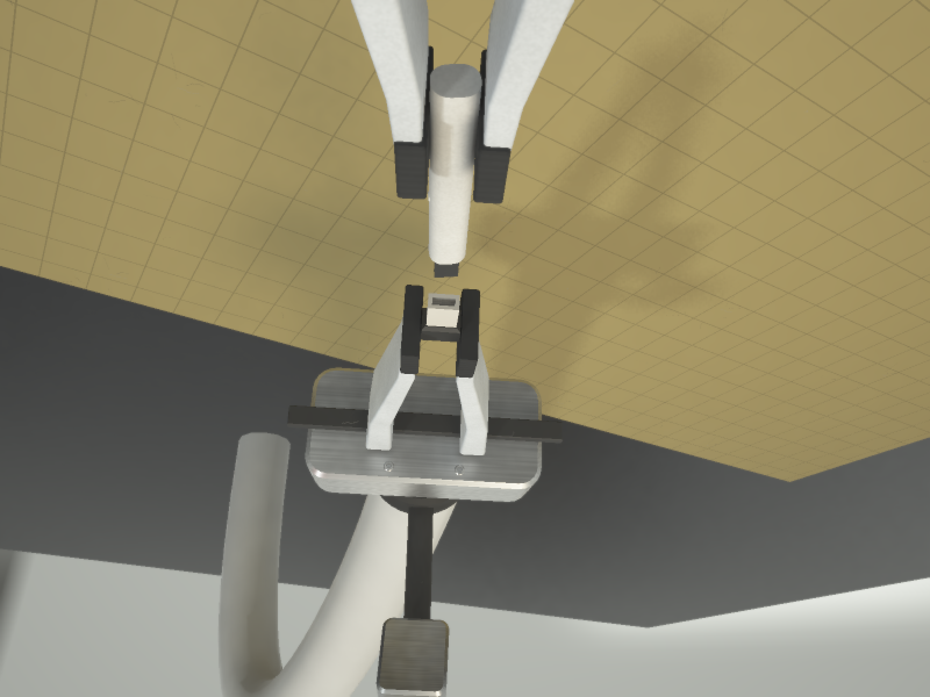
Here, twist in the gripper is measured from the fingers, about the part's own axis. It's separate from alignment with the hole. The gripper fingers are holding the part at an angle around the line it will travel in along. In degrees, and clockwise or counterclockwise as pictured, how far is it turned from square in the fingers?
7 degrees, counterclockwise

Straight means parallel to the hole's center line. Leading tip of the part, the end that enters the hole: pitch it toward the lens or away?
Away

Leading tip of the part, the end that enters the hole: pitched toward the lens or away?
Toward the lens

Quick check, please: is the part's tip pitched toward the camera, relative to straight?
Yes

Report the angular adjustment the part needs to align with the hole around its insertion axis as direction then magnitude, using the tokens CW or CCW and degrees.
CW 7

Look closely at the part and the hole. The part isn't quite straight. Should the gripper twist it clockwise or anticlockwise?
clockwise

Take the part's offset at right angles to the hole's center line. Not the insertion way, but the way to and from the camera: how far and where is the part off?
2 mm too close to the camera

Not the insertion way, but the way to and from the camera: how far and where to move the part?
2 mm farther from the camera

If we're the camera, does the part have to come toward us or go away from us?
away from us

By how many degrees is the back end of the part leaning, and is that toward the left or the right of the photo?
2°, toward the left.

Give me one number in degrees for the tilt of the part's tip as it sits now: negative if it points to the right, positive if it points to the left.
-2°

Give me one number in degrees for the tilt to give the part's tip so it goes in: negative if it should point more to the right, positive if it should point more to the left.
+2°
